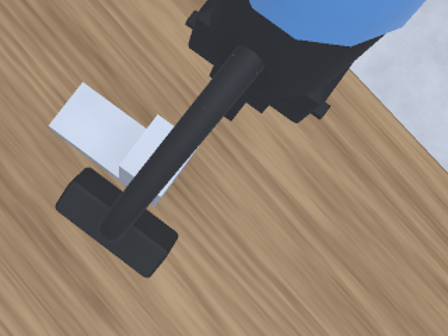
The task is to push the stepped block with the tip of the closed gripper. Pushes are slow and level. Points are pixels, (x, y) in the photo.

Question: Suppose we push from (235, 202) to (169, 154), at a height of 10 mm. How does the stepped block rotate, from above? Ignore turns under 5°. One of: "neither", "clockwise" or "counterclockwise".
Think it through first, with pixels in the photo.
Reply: In the photo, it goes mostly left.
The center of mass is at (138, 154). Projected to the push's height, it's at (137, 158).
The push's line passes above the center of mass.
Pushing left, above the center of mass, turns it counterclockwise.
Answer: counterclockwise
